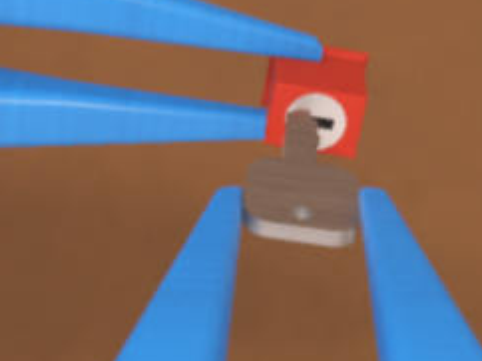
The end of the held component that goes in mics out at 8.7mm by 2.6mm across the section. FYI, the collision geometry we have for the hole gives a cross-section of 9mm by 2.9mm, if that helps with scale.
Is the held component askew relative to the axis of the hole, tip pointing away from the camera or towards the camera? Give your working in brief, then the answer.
Tip at (304, 114)
30 mm back along its center line: (302, 184)
If it were straight, that would be at (304, 173)
The difference has a component of 12.2 px away from the camera
At about 4.26 px/mm, that's 12.2 / 4.26 = 2.9 mm
Its rear end leans asin(2.9 / 30) = 6° that way, so its tip points towards the camera
So: towards
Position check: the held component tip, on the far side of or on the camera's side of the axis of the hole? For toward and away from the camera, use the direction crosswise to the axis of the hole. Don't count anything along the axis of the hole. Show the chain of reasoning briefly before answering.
Tip at (304, 114), hole at (315, 121)
Gap along the axis ≈ 3.1 mm
Pushed straight in, it lands at (304, 108)
Its miss has a component of 13.2 px towards the camera
Scale that way ≈ 3.82 px/mm
Offset = 13.2 / 3.82 = 3.5 mm
So: camera's side
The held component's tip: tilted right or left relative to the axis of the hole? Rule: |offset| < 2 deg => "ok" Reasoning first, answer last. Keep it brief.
Tip at (304, 114)
30 mm back along its center line: (302, 184)
If it were straight, that would be at (304, 173)
The difference has a component of 2.3 px left
At about 4.79 px/mm, that's 2.3 / 4.79 = 0.5 mm
Its rear end leans asin(0.5 / 30) = 1° that way, so its tip points right
So: ok
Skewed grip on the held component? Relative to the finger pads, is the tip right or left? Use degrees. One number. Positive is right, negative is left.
1
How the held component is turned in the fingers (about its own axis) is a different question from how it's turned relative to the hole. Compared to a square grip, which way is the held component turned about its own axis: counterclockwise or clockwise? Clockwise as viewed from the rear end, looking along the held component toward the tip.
clockwise
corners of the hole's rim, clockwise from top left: (297, 113), (334, 119), (332, 130), (295, 124)
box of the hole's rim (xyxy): [295, 113, 334, 130]
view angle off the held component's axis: 30 deg
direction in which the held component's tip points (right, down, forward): [0.03, -0.47, 0.88]
